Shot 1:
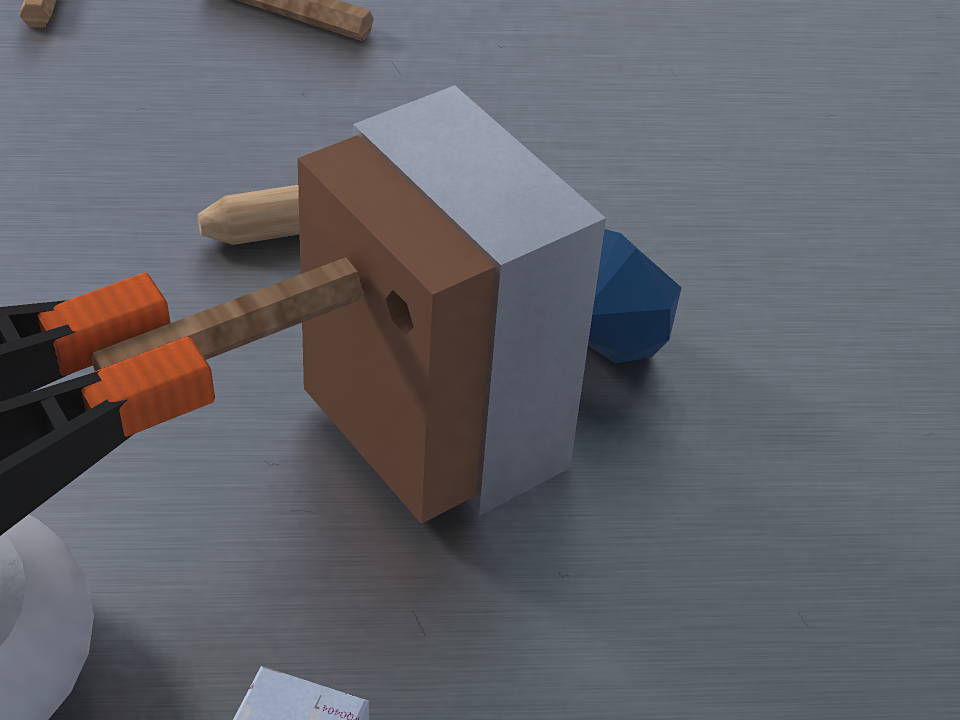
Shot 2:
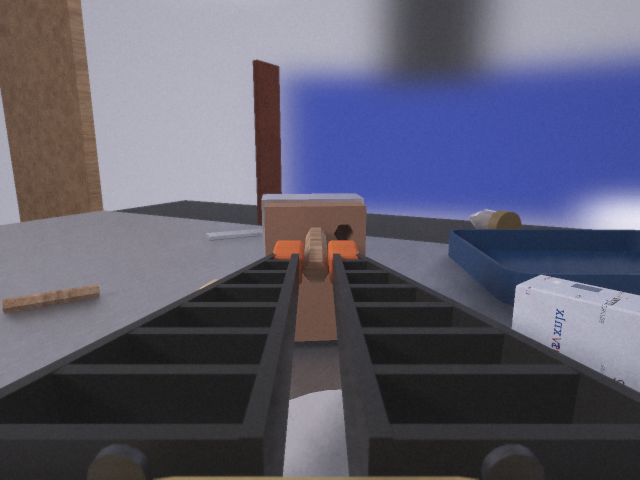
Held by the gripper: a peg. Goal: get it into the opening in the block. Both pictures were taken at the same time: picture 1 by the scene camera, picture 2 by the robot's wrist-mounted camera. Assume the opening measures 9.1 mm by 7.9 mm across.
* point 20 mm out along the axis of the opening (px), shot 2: [351, 243]
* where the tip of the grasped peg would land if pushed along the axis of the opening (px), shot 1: [361, 275]
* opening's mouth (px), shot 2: [344, 233]
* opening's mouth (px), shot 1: [399, 312]

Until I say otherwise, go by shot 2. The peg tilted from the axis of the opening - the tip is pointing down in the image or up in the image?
up
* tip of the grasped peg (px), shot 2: [315, 235]
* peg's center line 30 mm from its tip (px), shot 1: [204, 335]

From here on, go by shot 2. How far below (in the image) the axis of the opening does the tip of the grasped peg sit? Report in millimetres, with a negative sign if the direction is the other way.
+0.5

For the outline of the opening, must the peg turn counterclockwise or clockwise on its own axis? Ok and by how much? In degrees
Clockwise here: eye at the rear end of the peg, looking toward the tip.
0.0°
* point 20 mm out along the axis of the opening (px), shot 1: [305, 354]
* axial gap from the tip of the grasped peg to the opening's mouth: 1.8 mm
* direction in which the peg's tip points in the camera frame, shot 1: [0.86, -0.36, 0.37]
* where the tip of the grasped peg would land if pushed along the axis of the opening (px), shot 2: [315, 235]
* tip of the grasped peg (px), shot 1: [353, 278]
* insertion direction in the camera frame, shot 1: [0.81, -0.38, 0.45]

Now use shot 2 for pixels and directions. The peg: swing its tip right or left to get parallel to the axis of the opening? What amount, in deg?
left, 5.0°

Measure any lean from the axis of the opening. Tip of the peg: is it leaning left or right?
Right.
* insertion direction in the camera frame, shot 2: [-0.09, -0.22, 0.97]
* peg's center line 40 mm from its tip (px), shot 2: [315, 263]
